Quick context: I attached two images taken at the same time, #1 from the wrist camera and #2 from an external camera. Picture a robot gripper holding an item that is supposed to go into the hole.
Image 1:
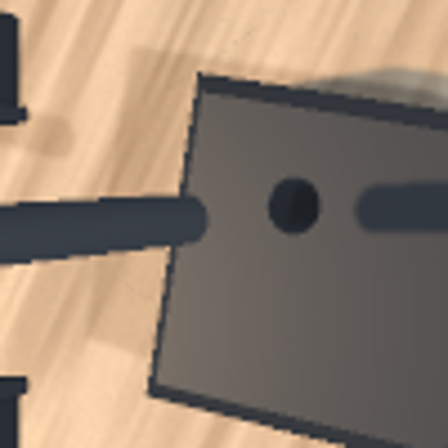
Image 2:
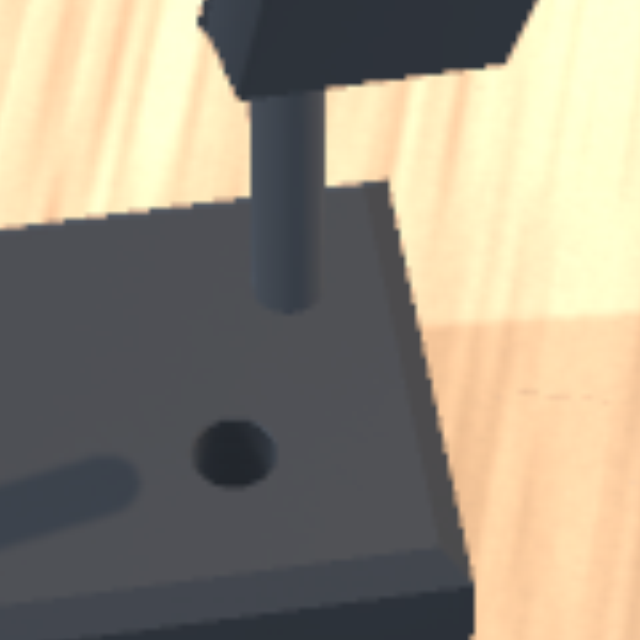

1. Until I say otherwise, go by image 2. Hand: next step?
Tilt the item's tail end 4° towards the camera, pivoting on its tip. Move the item 3.3 mm left and 2.6 mm towards the camera. Then push it straight in.
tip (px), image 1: (185, 219)
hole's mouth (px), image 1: (293, 205)
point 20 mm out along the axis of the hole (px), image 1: (187, 198)
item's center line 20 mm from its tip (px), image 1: (46, 231)
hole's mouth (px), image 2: (234, 452)
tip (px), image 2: (288, 286)
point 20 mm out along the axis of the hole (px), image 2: (230, 248)
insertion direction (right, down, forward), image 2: [-0.02, 0.62, 0.79]
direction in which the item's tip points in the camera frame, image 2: [-0.01, 0.66, 0.75]
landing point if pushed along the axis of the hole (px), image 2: (288, 416)
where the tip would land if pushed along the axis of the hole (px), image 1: (253, 222)
